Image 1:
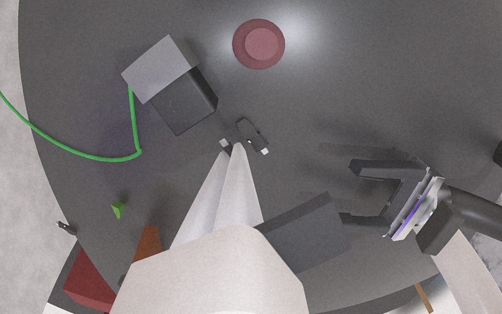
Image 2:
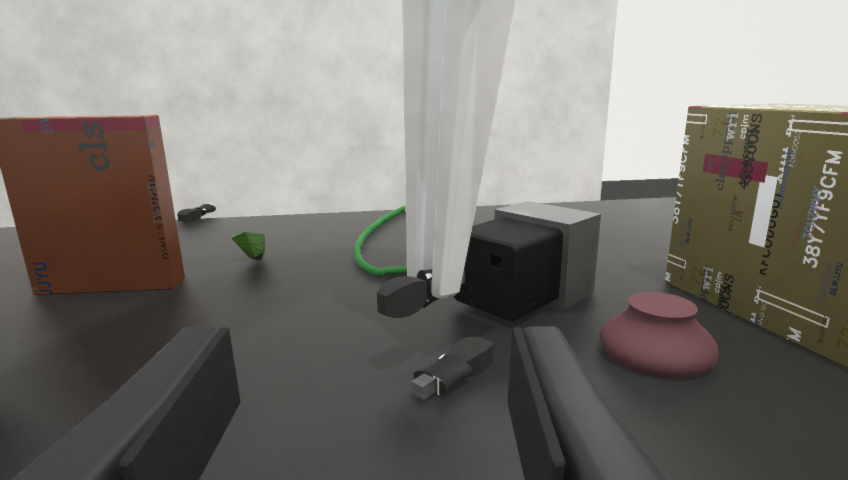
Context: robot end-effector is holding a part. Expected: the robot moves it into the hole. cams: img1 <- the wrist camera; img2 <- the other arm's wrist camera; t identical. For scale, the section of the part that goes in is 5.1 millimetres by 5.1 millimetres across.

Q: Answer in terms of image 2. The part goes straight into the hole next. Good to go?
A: Yes. It's lined up and straight, so push it straight in.
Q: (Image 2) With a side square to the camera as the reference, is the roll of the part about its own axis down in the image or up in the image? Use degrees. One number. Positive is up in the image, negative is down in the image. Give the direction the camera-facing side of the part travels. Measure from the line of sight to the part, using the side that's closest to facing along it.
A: -29
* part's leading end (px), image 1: (221, 138)
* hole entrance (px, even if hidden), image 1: (205, 115)
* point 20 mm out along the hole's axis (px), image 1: (220, 136)
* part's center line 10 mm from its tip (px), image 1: (228, 148)
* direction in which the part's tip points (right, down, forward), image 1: [-0.51, -0.73, -0.46]
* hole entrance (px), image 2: (495, 261)
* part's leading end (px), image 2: (460, 274)
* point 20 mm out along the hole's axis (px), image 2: (463, 273)
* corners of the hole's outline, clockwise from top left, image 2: (490, 254), (500, 257), (500, 269), (490, 266)
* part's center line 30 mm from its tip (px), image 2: (402, 296)
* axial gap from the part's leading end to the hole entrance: 21.7 mm
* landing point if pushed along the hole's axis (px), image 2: (495, 262)
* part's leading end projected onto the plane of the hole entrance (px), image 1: (205, 115)
